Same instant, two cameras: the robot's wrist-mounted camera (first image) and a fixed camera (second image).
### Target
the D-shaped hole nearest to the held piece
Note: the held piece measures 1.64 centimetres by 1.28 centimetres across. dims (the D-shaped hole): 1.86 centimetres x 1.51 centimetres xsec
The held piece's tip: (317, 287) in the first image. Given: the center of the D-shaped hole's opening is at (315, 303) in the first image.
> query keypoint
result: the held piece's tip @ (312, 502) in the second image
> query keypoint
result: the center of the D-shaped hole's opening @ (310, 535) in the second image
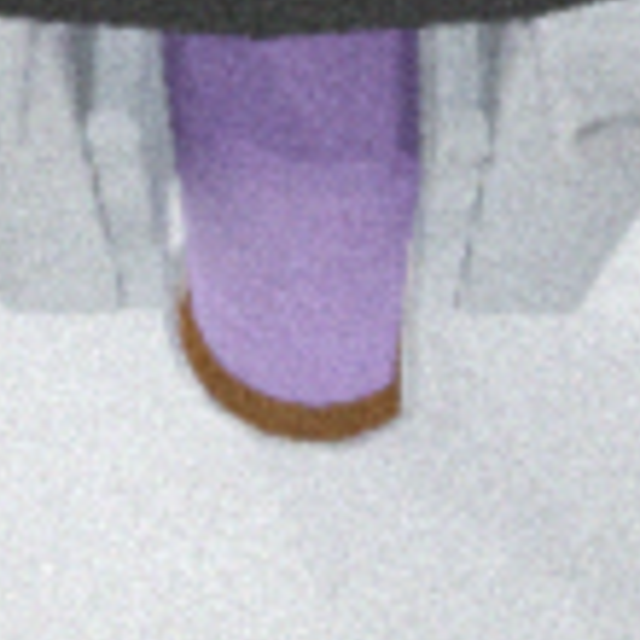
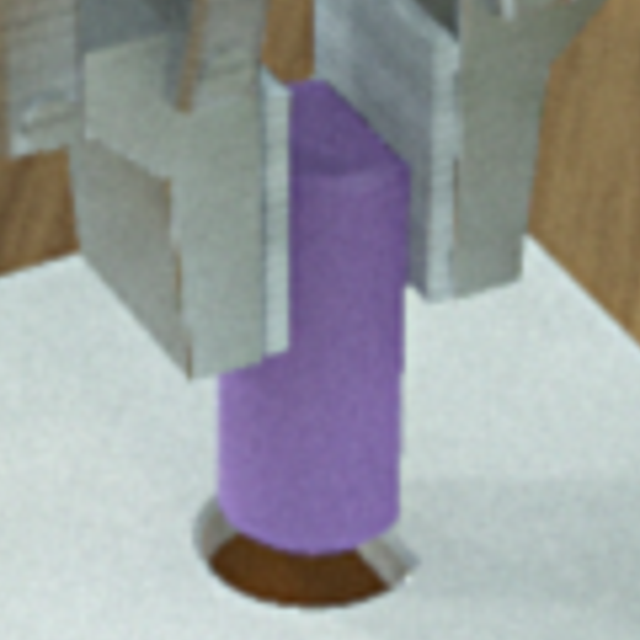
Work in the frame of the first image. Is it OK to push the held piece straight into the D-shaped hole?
Yes. It's lined up and straight, so slide it straight in.
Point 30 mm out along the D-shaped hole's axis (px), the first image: (317, 126)
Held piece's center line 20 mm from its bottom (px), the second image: (316, 311)
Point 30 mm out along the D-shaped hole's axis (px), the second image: (314, 248)
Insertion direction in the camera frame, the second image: [0.03, 0.80, 0.60]
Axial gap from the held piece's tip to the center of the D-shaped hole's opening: 3.6 mm
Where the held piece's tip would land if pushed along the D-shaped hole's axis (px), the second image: (312, 535)
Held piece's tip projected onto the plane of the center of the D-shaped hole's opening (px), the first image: (317, 304)
